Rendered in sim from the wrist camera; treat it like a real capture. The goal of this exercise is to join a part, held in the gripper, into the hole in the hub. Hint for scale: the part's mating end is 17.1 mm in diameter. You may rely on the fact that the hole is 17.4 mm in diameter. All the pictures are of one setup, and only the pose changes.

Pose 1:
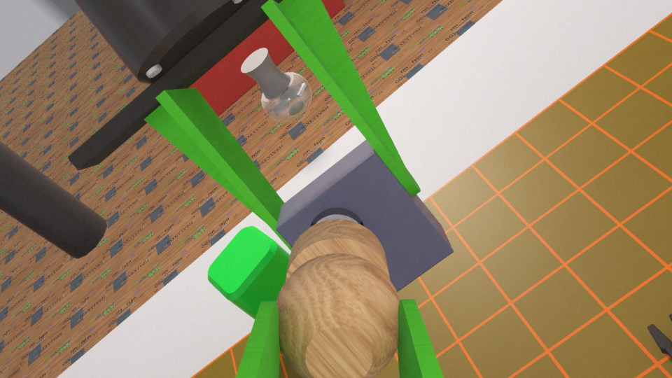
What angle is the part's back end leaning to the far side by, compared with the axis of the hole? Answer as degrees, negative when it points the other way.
0

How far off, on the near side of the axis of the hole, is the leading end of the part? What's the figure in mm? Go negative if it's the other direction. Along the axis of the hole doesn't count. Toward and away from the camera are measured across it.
0.0

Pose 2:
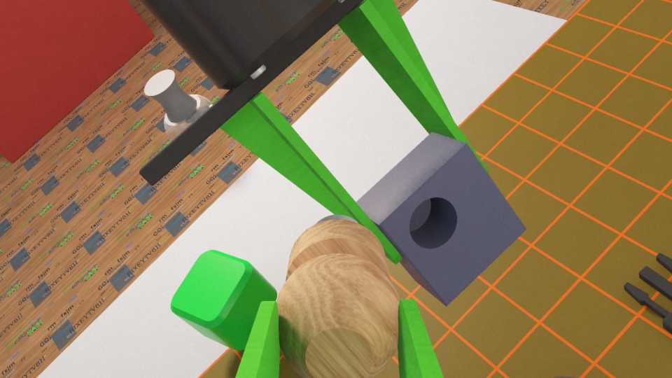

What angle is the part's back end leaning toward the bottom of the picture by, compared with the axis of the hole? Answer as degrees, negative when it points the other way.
+3

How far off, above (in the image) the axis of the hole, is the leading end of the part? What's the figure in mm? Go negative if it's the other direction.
-0.9
